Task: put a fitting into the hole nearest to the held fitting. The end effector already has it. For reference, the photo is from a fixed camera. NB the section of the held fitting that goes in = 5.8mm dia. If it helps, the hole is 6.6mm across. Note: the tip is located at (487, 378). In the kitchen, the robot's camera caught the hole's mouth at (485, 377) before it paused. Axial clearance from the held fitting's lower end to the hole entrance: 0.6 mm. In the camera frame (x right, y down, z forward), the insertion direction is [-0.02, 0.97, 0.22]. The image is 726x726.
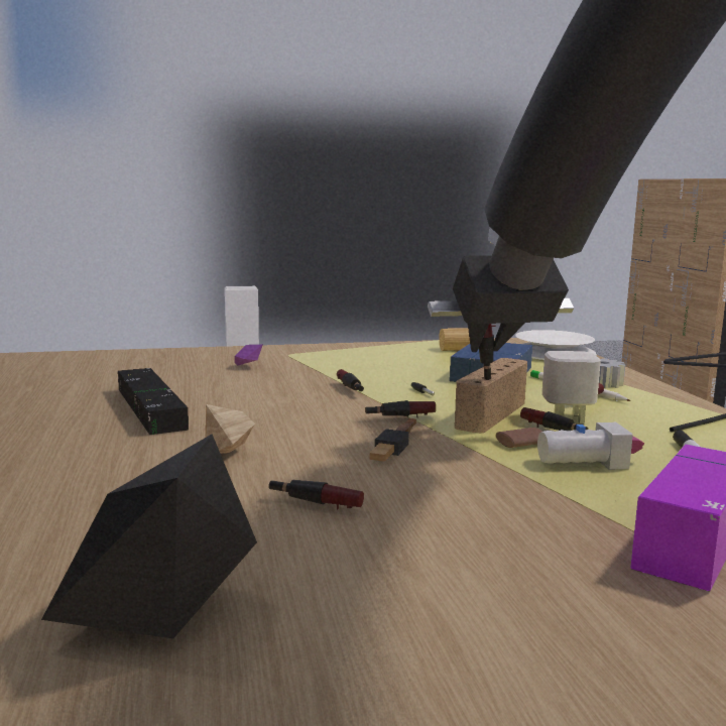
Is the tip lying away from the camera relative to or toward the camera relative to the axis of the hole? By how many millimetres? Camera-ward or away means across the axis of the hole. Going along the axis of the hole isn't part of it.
Unclear from this view: probably between 18.0 mm toward and 3.0 mm toward. A closer look or another angle would help.
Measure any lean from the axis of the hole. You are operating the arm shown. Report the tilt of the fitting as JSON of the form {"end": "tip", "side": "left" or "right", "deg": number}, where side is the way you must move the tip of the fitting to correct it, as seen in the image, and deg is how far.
{"end": "tip", "side": "left", "deg": 6}
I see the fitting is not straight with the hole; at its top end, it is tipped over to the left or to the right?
It is tipped to the left.
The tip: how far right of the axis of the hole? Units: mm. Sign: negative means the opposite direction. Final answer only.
2.3
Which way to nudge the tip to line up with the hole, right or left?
Left
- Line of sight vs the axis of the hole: 76°
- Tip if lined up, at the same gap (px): (485, 377)
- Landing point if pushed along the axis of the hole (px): (487, 379)
